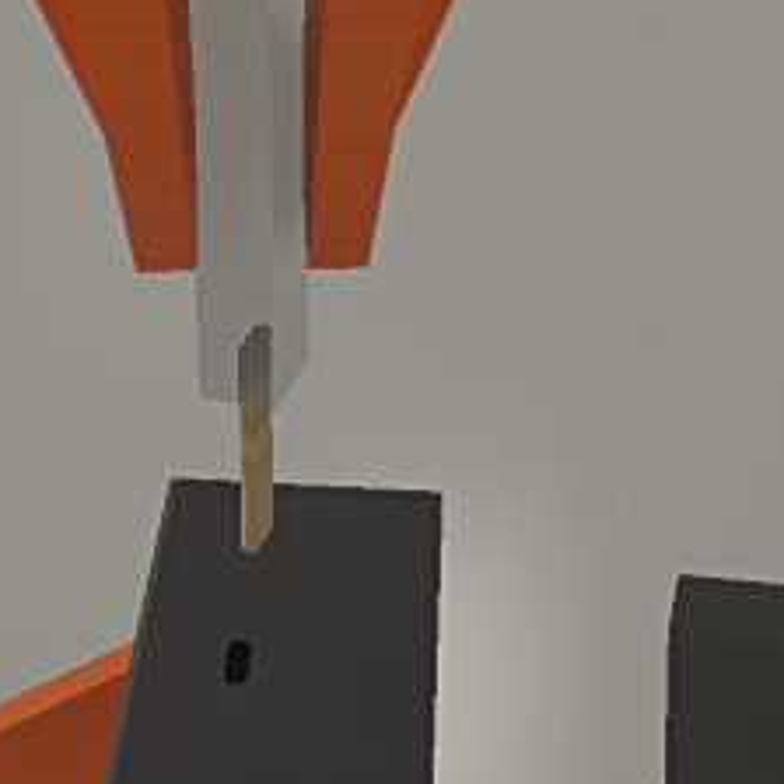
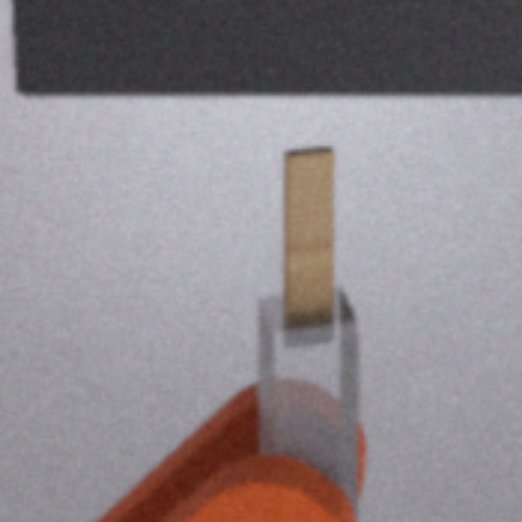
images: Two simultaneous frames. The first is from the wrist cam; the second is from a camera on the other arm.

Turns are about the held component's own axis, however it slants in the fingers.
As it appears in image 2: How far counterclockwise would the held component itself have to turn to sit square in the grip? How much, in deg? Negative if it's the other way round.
-21
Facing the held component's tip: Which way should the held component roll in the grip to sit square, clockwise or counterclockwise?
Clockwise
